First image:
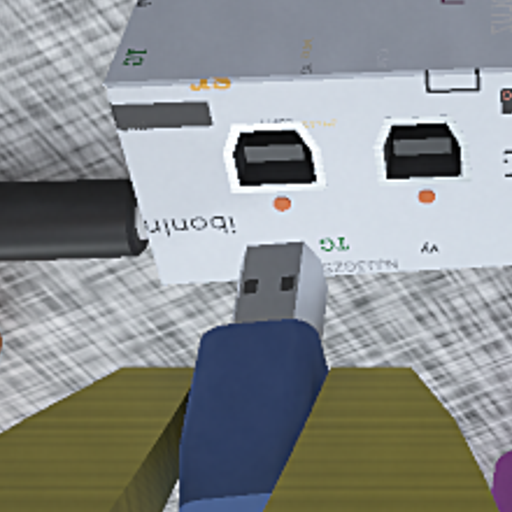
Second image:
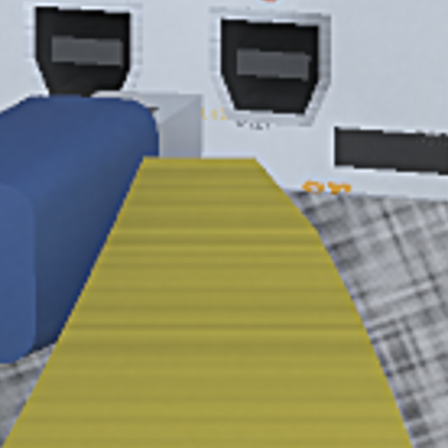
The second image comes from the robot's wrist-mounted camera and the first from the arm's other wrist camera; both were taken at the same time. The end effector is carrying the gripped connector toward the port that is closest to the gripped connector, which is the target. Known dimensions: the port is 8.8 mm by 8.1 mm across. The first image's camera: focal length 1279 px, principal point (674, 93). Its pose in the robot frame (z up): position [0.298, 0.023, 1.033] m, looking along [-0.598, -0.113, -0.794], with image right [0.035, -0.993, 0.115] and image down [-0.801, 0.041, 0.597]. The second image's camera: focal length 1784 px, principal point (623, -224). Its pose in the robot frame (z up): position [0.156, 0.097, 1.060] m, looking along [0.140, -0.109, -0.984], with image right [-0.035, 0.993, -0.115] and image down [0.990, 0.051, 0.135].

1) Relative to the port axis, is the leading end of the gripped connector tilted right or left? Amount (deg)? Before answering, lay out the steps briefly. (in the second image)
Leading end at (153, 138)
20 mm back along its center line: (35, 219)
If it were straight, that would be at (38, 242)
The difference has a component of 2.2 px left
At about 14.74 px/mm, that's 2.2 / 14.74 = 0.1 mm
Its rear end leans asin(0.1 / 20) = 0° that way
So: 0°
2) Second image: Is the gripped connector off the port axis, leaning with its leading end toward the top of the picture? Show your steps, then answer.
Leading end at (153, 138)
20 mm back along its center line: (35, 219)
If it were straight, that would be at (38, 242)
The difference has a component of 22.0 px toward the top of the picture
At about 14.74 px/mm, that's 22.0 / 14.74 = 1.5 mm
Its rear end leans asin(1.5 / 20) = 4° that way, so its leading end points toward the bottom of the picture
So: no
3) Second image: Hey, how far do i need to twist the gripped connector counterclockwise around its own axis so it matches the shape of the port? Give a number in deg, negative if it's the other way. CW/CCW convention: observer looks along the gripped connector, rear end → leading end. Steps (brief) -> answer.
Across its leading end, its midline runs from (153, 91) to (154, 186)
Matched to the port, that would run from (155, 91) to (152, 186)
So it's rolled about 2° counterclockwise
So: -2
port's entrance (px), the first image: (273, 157)
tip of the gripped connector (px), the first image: (282, 265)
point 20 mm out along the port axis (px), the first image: (246, 283)
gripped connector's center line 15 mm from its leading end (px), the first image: (265, 386)
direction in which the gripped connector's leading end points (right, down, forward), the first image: [-0.12, -0.65, 0.75]
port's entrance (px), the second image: (270, 67)
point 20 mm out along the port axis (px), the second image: (187, 146)
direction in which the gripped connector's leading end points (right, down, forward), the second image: [0.12, -0.06, 0.99]
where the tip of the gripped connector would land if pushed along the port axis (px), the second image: (232, 68)
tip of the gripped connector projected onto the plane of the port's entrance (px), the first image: (302, 154)
